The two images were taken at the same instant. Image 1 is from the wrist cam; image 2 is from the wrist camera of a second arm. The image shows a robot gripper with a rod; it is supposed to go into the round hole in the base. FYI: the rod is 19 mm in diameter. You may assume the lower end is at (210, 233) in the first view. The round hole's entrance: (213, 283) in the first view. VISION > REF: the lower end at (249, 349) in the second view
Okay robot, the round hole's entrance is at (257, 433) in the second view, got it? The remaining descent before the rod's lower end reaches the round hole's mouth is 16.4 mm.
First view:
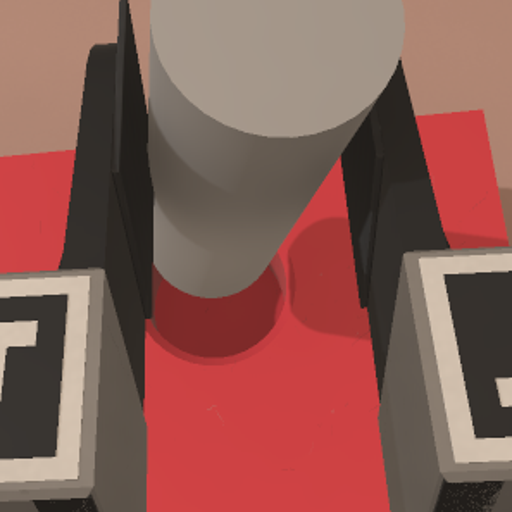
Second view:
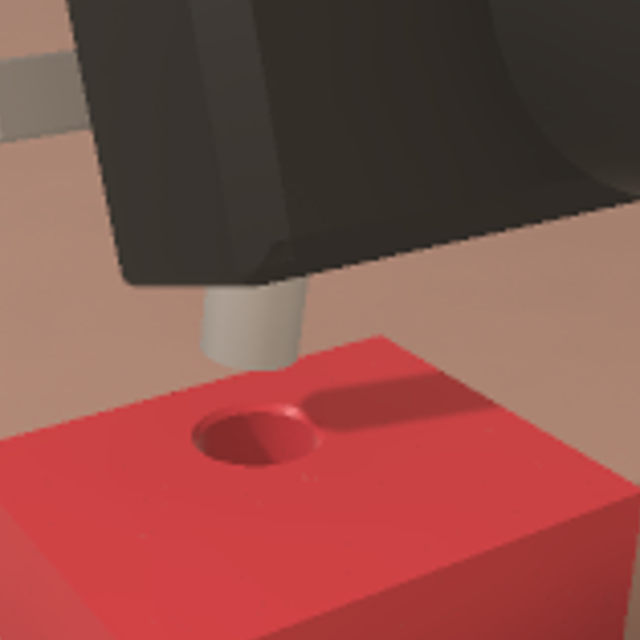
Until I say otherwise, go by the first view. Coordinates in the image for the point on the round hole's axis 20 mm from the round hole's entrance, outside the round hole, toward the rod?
(206, 252)

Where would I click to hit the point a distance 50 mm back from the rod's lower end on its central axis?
(243, 126)

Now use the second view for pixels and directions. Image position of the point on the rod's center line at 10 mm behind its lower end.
(255, 301)

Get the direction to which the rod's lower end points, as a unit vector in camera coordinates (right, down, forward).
[-0.12, 0.85, 0.51]

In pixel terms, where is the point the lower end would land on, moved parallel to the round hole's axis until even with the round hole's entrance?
(251, 424)

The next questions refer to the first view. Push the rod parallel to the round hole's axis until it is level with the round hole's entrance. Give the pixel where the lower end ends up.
(216, 260)

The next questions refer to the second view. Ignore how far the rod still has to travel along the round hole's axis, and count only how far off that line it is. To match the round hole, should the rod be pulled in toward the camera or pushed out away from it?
Pulled in

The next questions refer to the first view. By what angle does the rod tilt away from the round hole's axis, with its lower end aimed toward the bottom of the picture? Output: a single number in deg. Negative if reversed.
-3

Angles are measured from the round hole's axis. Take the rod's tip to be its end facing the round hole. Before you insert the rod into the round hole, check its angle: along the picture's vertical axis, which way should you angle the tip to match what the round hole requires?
Down
